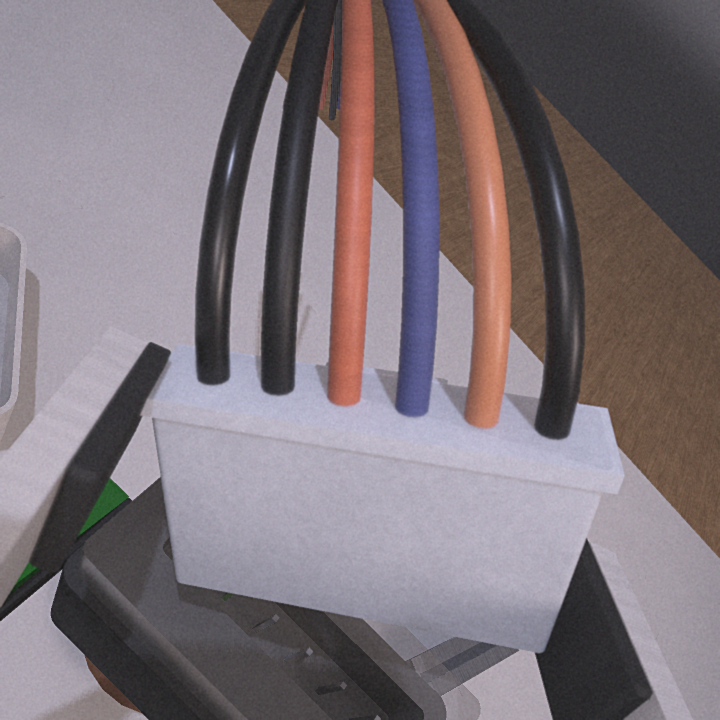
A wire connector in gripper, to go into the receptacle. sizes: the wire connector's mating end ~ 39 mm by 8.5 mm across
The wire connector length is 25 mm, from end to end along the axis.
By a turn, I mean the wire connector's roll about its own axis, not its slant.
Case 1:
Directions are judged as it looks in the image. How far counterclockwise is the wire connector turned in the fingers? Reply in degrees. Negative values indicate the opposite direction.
-8
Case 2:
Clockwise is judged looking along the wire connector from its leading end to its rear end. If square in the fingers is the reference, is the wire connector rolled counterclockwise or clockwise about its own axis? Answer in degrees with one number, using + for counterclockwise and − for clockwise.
8
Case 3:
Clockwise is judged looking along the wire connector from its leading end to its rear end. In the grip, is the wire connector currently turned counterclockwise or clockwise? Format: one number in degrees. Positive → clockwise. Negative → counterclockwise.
-8
